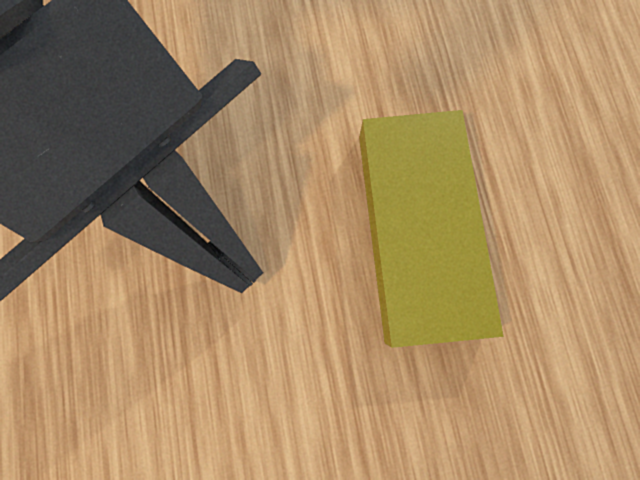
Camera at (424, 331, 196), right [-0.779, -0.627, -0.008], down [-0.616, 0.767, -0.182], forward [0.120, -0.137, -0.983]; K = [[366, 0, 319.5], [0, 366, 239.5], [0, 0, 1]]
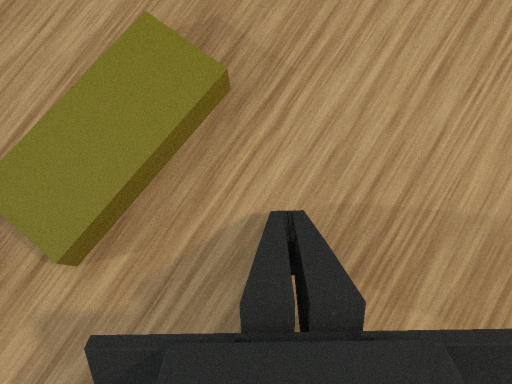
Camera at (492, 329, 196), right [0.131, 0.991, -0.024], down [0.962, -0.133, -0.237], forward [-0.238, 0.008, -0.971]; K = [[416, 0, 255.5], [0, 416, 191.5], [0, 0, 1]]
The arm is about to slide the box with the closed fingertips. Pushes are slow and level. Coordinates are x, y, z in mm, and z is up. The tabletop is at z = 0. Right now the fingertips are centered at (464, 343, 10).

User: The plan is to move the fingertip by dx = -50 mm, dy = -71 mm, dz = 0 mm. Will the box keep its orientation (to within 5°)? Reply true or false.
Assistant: true
